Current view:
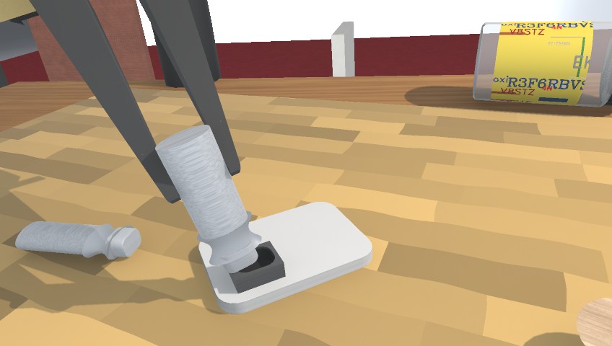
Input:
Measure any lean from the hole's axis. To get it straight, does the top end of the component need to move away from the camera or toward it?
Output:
Away
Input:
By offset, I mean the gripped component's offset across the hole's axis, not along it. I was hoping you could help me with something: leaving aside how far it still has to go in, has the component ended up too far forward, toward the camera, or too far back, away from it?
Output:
forward
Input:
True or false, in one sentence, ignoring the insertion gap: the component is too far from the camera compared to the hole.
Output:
False, it is not too far from the camera.
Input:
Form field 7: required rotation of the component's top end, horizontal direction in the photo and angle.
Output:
Right, 11°
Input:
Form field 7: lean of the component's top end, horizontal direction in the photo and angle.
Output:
Left, 11°
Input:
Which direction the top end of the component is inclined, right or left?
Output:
It is inclined to the left.
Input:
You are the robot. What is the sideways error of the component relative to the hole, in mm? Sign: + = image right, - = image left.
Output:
-5.2 mm
